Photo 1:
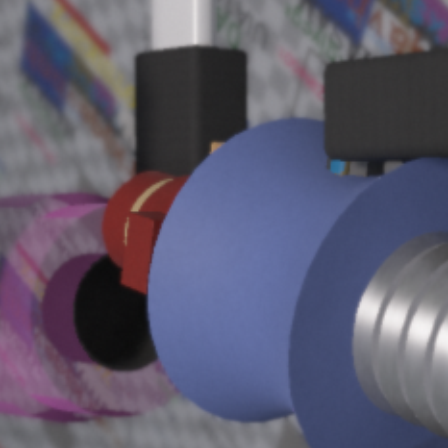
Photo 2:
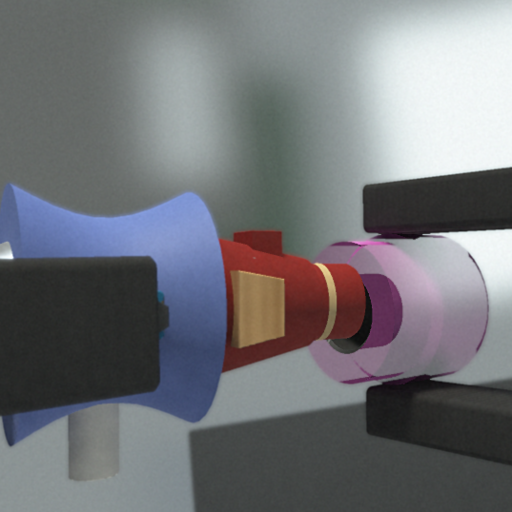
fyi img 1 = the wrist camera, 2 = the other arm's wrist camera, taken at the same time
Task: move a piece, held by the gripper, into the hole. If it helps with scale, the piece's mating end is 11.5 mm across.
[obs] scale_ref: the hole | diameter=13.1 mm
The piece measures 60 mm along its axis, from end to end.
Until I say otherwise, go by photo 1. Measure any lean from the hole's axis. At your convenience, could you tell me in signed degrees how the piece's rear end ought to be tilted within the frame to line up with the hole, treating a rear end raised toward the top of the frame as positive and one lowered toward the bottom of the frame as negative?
+12°
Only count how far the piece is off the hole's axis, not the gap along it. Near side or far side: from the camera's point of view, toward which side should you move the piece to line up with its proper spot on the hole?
Far side
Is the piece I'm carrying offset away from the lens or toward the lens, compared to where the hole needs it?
It's offset toward the lens.
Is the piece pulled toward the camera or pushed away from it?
pulled
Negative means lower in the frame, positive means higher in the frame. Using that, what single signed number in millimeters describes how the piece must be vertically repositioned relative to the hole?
-10.0 mm
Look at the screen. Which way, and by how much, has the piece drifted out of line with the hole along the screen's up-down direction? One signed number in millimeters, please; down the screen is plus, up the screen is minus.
-10.0 mm
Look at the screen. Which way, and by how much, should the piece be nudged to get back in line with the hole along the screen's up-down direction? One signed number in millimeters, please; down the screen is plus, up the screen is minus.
+10.0 mm
